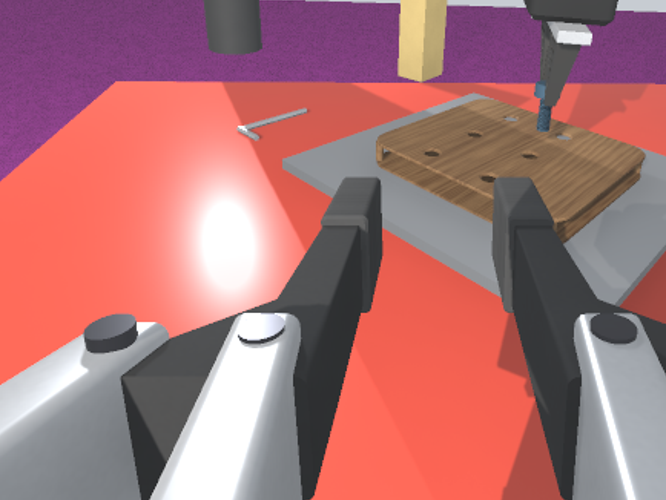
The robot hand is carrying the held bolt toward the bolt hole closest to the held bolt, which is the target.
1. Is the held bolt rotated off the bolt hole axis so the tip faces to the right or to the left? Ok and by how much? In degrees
1° right

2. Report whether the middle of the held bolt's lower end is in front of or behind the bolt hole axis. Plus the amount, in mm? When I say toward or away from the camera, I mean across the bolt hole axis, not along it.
Unclear from this view: somewhere between 6.0 mm in front and 4.0 mm behind. I'd look again from closer, or from another side.

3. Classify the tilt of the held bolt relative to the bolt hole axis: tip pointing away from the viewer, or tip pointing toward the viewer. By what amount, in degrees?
Can't tell exactly from this view: probably between 21° toward and 10° away. A closer look or another angle would help.
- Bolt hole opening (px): (530, 154)
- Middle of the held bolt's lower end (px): (542, 130)
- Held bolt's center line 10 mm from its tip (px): (544, 114)
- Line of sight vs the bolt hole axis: 65°
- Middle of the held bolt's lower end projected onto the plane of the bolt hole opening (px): (538, 157)
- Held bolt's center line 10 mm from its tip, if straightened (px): (545, 114)
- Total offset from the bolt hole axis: 5.3 mm
